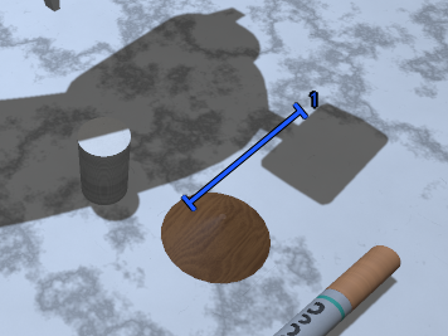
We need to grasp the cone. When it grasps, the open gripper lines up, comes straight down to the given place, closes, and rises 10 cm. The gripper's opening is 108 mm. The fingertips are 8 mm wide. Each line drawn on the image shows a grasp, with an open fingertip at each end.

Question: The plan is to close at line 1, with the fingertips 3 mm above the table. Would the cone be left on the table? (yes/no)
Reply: yes
